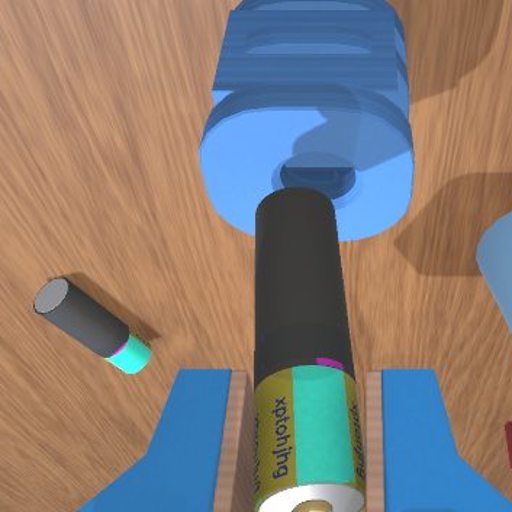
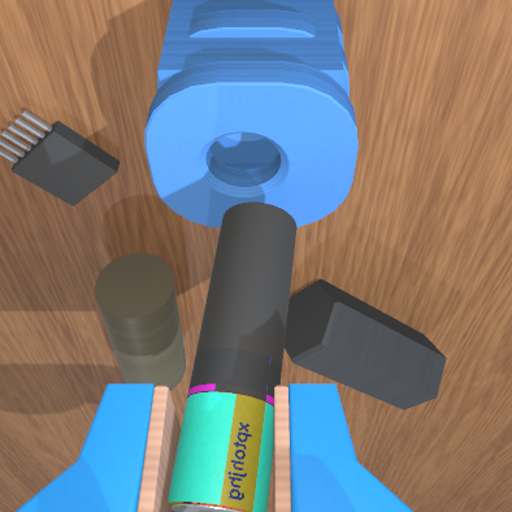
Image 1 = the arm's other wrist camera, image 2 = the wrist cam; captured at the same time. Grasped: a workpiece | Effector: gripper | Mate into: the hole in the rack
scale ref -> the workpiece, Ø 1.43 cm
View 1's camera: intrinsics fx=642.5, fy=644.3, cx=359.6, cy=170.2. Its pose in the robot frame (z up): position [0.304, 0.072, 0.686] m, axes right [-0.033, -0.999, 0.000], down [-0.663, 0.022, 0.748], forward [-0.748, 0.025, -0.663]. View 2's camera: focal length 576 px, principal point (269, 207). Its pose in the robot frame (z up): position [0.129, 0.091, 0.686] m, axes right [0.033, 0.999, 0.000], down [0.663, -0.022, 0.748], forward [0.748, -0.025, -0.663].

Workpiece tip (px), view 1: (295, 214)
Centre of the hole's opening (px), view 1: (317, 183)
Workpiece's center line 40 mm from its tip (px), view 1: (307, 428)
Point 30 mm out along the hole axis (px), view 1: (309, 322)
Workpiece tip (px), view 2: (259, 222)
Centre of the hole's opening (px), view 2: (243, 166)
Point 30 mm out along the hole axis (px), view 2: (237, 295)
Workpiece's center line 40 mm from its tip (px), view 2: (226, 441)
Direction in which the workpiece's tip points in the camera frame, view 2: [0.12, -0.81, 0.57]
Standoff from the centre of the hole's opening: 10.9 mm
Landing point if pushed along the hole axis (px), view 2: (260, 181)
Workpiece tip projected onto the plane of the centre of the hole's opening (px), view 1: (299, 168)

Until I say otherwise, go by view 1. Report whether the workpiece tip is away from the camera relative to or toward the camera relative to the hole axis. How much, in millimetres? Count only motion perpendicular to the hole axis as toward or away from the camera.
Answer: Toward, 3.9 mm

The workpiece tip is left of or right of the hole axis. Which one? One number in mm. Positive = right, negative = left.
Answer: -3.8

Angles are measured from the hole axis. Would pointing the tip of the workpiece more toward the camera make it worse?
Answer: No

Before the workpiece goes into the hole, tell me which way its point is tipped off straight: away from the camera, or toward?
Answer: Away

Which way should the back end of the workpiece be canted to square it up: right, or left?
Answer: It should be canted left.
